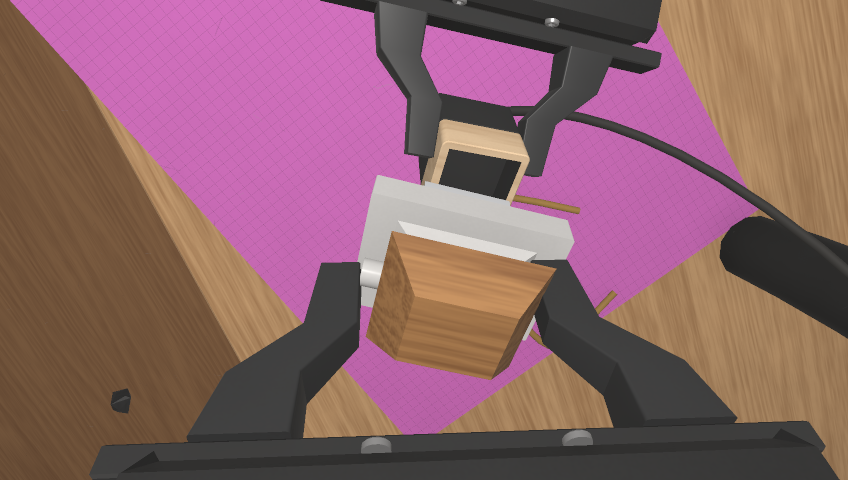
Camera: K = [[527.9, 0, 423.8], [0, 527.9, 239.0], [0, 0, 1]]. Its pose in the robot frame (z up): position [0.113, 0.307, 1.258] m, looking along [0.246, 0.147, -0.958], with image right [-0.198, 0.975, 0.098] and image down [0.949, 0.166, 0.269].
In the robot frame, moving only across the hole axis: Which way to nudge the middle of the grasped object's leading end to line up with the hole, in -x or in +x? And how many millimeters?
+x, 5.5 mm

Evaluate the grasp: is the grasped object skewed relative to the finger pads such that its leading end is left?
No

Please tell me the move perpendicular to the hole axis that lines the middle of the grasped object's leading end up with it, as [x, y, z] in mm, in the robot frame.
[5.5, 12.1, -3.2]

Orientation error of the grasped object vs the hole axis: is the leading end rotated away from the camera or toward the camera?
Away

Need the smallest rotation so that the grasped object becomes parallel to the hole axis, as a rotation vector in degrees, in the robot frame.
[-7, 5, 3]

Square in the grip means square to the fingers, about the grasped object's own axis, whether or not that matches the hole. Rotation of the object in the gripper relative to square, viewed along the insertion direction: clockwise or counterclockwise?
Clockwise

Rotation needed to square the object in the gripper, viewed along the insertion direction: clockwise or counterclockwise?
Counterclockwise

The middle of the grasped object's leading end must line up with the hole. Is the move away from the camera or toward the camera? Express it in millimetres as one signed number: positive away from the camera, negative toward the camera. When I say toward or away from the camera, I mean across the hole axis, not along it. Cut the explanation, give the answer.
+10.8

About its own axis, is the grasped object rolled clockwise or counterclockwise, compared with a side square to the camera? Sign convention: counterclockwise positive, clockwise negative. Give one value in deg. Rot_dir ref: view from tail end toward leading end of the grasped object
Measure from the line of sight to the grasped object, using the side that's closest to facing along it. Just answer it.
-15

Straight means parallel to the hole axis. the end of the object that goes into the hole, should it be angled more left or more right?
left

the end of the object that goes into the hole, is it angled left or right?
right

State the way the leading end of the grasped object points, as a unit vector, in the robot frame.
[-0.34, 0.08, -0.94]
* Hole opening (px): (474, 186)
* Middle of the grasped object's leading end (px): (456, 224)
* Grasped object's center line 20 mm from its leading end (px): (455, 264)
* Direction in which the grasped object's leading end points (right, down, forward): [0.05, -0.56, 0.83]
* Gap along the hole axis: 32.5 mm
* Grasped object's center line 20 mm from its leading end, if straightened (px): (463, 270)
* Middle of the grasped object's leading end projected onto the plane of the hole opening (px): (446, 166)
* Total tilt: 9 deg
